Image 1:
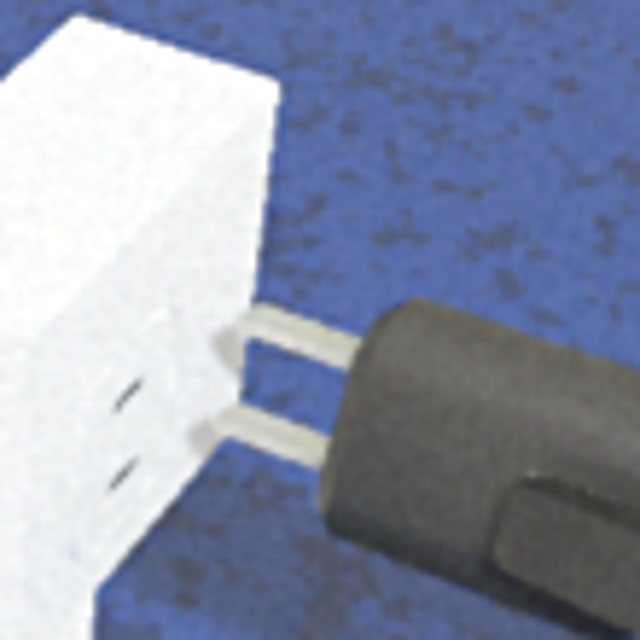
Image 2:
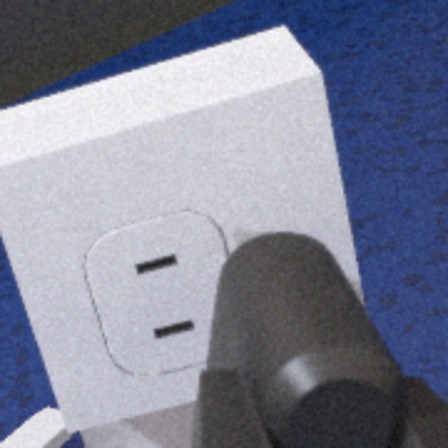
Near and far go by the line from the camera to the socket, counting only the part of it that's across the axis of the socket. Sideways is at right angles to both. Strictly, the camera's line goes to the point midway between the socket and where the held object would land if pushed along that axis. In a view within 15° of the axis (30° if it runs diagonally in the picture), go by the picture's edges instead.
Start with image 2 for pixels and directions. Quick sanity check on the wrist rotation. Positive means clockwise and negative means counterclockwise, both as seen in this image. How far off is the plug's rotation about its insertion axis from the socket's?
19°
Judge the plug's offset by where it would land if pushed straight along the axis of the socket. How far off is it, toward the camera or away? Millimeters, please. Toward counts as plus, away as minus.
+3.0 mm
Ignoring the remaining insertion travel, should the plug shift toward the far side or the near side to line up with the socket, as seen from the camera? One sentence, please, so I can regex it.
It should shift toward the far side.
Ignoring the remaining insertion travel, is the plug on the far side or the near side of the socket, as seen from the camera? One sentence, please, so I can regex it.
It is on the near side.
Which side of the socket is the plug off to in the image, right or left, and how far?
Right, 13.9 mm
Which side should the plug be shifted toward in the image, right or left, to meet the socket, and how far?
Left, 13.9 mm
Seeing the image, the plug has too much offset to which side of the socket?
The right
